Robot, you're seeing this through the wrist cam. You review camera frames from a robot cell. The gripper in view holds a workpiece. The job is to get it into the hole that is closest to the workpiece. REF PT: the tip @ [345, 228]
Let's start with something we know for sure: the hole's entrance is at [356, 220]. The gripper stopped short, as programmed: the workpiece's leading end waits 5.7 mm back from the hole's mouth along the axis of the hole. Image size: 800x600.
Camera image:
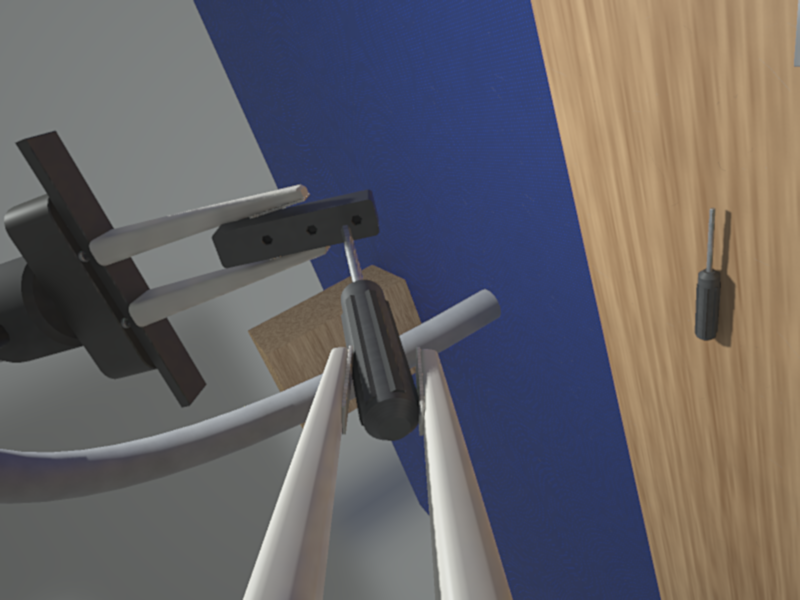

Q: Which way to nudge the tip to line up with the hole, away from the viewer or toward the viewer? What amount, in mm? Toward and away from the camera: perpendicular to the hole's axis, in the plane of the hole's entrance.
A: 2.0 mm toward
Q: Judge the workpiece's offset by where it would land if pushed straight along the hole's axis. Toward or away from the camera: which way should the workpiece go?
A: Toward the camera
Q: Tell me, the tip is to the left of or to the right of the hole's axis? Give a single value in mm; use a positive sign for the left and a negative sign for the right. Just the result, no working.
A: 4.0
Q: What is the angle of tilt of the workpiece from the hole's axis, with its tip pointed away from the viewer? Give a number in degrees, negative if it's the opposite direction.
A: -7
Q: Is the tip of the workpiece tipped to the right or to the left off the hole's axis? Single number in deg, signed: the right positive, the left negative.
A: -9
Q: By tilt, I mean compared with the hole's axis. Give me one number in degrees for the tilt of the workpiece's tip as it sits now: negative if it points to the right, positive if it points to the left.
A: +9°
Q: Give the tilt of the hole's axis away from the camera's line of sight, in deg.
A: 17
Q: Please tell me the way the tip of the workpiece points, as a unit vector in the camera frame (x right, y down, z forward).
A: [-0.19, -0.54, 0.82]
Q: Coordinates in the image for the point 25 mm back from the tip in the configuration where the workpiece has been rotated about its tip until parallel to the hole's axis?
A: [342, 251]
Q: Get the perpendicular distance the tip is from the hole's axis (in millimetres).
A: 4.5
